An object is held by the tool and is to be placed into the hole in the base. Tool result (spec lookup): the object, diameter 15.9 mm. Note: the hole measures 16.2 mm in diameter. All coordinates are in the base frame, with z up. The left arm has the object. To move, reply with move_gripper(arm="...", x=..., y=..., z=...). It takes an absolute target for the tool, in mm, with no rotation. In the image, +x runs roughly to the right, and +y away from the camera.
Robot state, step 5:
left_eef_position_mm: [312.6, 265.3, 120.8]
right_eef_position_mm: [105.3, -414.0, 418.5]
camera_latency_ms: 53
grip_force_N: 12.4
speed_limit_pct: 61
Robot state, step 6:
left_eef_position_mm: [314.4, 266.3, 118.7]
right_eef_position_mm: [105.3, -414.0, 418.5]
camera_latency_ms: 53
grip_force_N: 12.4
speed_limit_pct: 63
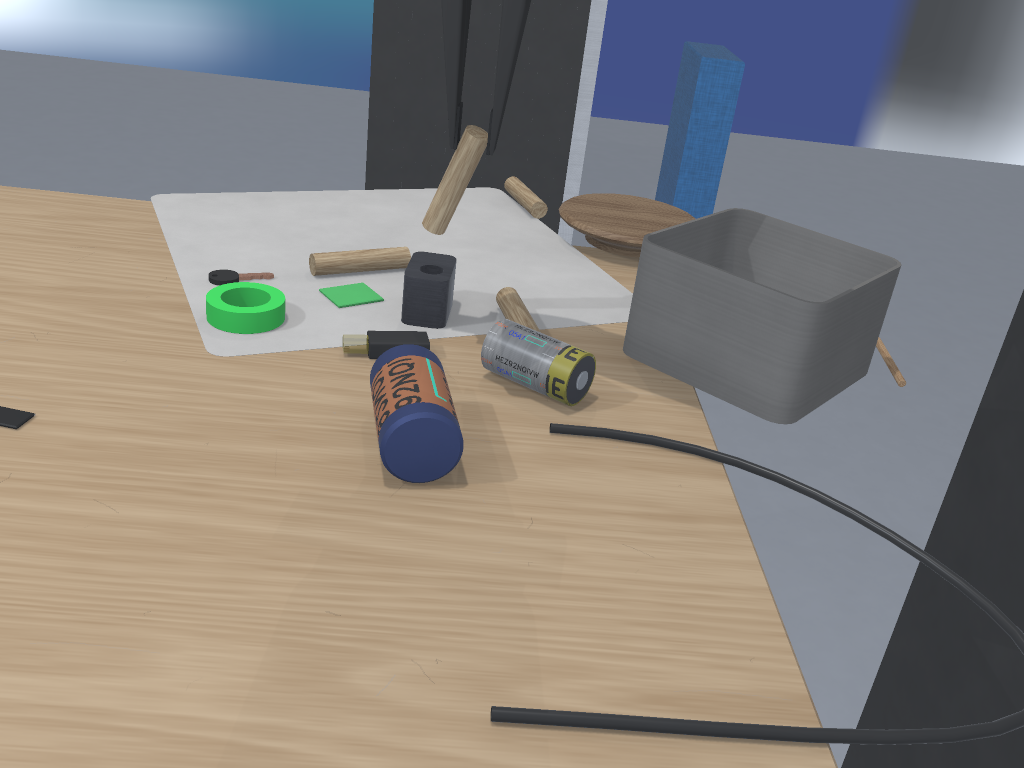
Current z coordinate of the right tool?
418.5

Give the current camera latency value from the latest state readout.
53 ms
